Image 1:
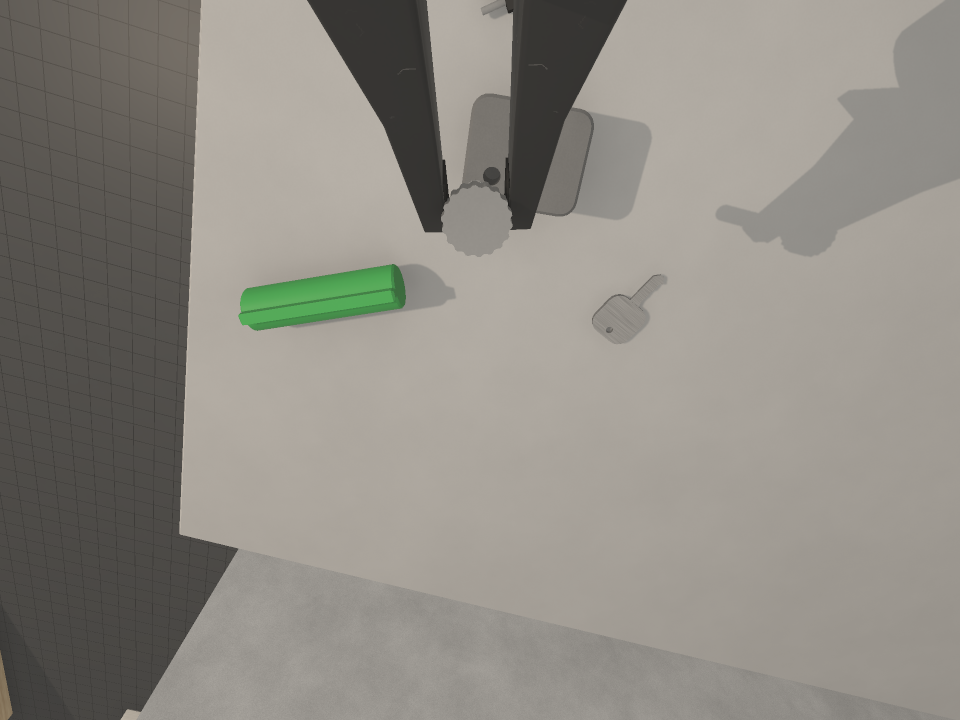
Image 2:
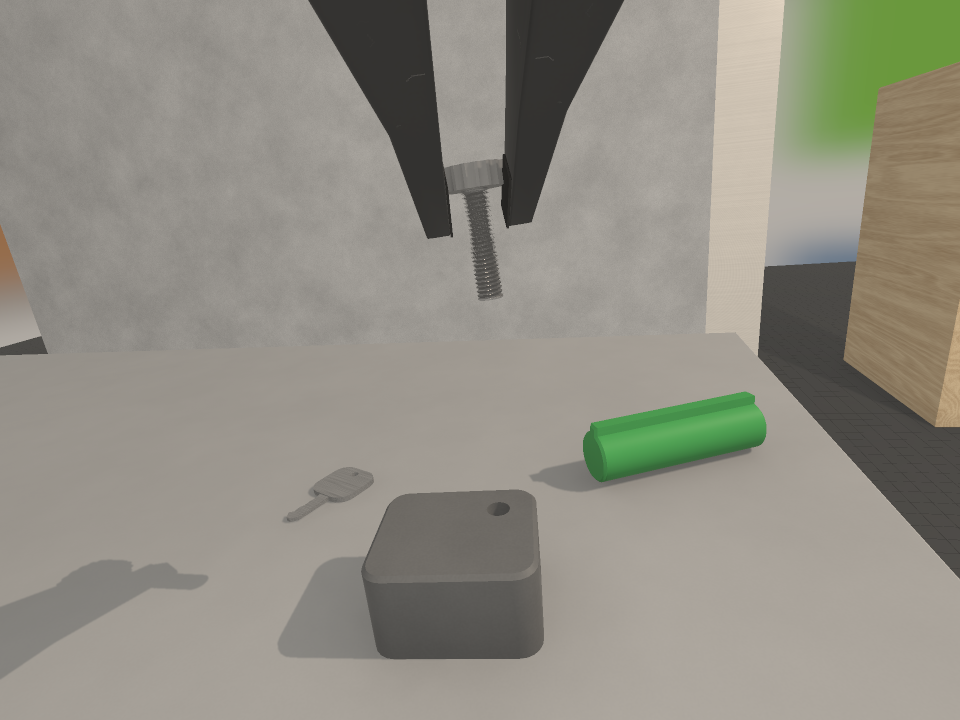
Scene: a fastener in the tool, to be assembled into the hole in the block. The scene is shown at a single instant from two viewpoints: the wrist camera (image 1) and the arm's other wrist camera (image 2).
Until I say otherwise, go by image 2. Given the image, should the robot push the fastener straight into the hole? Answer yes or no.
No. Tilt the fastener's tail end 3° right and 3° closer to the camera, pivoting on its tip. Move the fastener 3.8 mm left and 3.8 mm farther from the camera. Then slide it straight in.
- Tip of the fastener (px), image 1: (475, 191)
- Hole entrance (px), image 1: (491, 176)
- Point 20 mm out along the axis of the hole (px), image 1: (490, 181)
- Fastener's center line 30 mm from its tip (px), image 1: (476, 214)
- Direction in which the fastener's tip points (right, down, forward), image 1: [-0.01, -0.50, 0.87]
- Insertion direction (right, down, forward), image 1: [0.04, -0.44, 0.90]
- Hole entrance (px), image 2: (498, 508)
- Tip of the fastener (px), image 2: (490, 298)
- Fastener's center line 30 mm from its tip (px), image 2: (475, 194)
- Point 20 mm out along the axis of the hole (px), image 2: (493, 458)
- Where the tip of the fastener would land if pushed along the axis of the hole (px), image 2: (509, 514)
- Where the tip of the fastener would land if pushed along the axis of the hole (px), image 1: (484, 167)
